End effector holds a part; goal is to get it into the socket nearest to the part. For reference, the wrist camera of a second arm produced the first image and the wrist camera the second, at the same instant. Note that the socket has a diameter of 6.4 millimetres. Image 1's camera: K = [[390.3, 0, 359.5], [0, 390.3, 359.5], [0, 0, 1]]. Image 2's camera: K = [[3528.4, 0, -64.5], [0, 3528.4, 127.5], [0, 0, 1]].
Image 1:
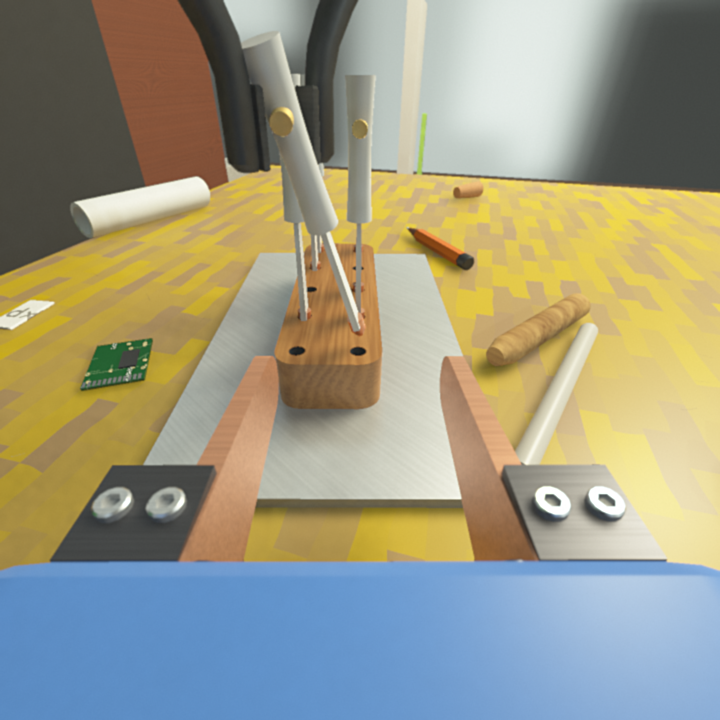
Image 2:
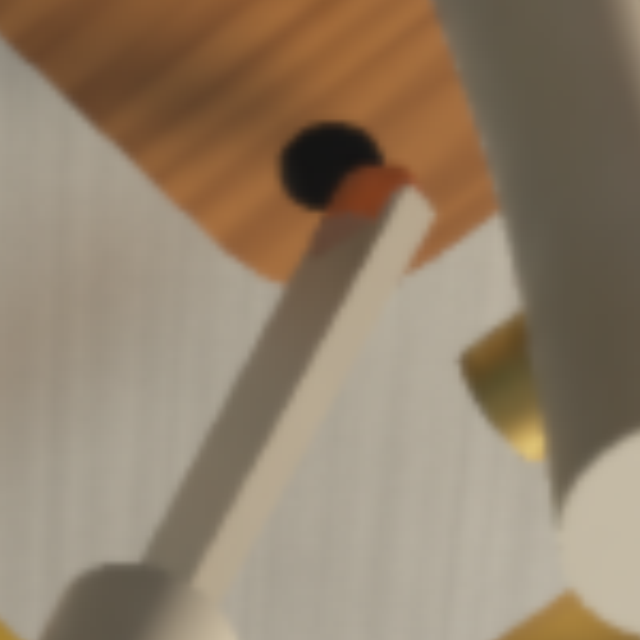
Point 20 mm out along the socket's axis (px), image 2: [361, 349]
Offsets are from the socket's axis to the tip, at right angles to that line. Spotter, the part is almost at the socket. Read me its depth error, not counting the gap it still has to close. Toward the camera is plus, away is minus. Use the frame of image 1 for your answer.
-4 mm
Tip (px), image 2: [397, 182]
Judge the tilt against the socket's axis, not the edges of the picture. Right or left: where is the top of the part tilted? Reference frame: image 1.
left
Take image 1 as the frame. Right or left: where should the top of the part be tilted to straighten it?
right
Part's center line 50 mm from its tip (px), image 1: [319, 217]
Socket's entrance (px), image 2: [330, 167]
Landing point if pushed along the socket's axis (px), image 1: [360, 345]
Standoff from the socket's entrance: 0.5 cm
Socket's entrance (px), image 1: [358, 351]
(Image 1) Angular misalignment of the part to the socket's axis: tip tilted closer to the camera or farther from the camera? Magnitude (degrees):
Farther, 15 degrees
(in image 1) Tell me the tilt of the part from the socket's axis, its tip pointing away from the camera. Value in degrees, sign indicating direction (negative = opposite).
15
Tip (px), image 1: [360, 334]
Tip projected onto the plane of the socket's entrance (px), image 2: [388, 137]
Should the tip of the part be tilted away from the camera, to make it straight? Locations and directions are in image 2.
No
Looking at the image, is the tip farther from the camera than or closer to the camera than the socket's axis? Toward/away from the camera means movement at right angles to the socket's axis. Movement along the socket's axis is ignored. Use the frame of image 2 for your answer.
Closer
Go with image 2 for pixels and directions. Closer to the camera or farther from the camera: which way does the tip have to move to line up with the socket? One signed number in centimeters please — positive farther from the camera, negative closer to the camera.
0.1
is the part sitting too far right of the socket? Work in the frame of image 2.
yes
